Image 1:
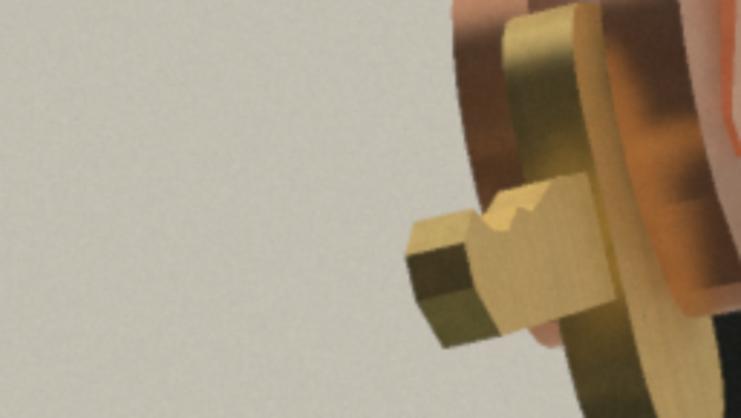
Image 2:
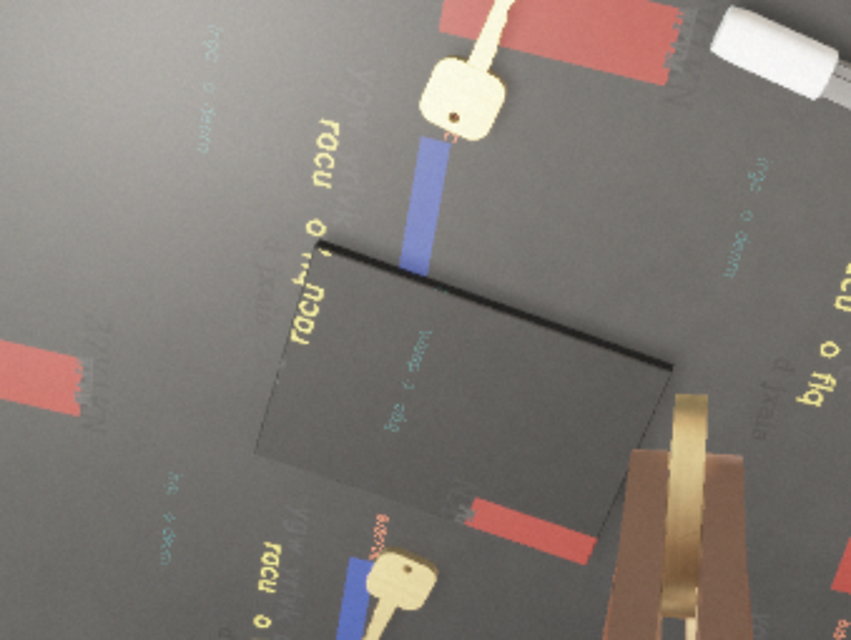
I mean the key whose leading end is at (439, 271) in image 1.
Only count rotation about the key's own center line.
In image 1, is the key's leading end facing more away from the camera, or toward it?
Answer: toward
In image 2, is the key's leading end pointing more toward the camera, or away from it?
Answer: away
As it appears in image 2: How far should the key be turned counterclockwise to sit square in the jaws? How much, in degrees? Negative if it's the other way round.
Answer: 0.9
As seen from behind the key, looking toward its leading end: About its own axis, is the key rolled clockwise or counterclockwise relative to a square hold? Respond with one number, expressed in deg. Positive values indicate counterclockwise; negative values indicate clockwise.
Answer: -0.9
